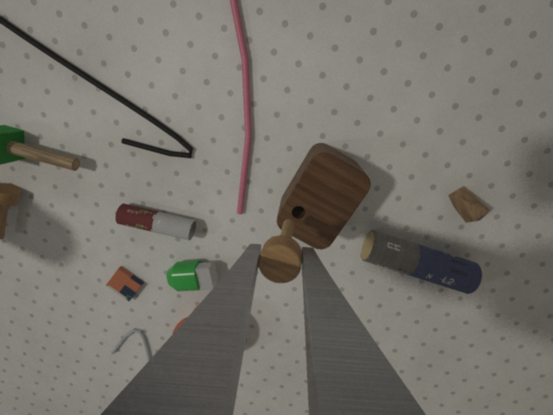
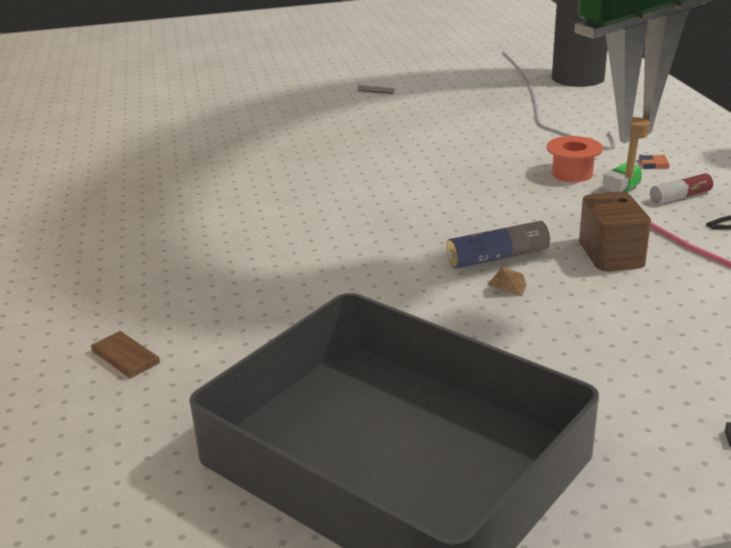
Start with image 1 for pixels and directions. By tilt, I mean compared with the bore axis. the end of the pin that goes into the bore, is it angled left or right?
right
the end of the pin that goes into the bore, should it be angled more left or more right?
left
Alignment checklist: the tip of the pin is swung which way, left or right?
right
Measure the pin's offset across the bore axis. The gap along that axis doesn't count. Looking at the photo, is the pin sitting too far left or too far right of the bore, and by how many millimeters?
Too far left, 4.5 mm
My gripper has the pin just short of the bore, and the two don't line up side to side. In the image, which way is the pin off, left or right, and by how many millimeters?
Left, 4.5 mm
